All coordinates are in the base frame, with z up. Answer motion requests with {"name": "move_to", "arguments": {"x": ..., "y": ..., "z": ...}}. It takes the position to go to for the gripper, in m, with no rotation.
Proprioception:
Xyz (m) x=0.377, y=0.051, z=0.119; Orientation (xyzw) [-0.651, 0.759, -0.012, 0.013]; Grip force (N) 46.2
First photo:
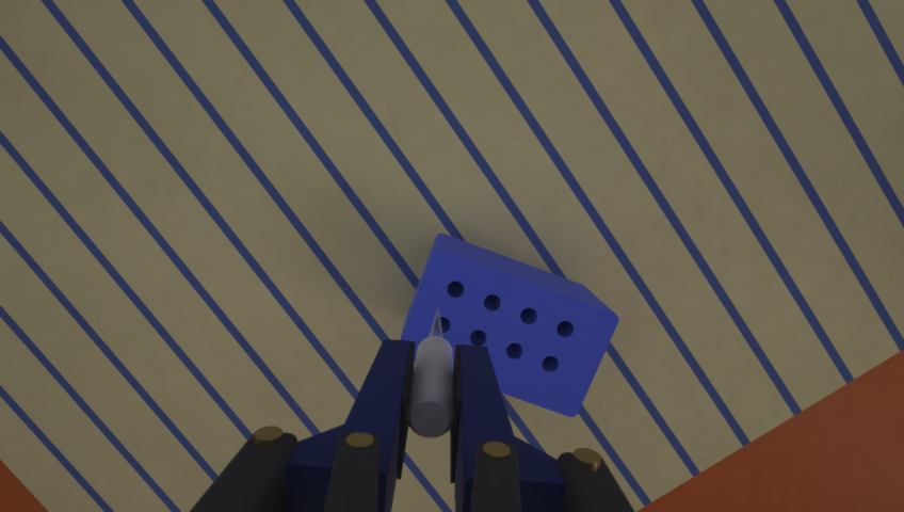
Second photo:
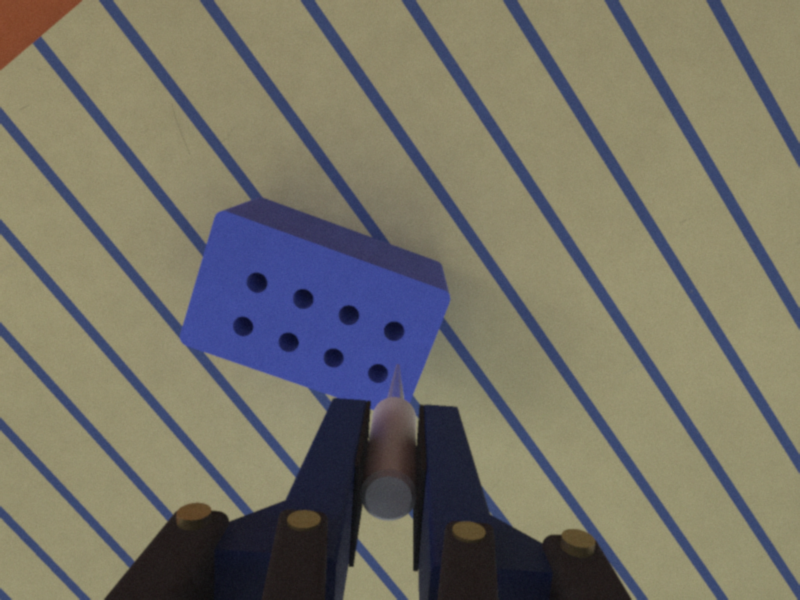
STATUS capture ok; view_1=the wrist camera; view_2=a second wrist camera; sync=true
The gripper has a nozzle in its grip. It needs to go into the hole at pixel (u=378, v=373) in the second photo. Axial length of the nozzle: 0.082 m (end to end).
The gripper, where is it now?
x=0.377, y=0.051, z=0.119
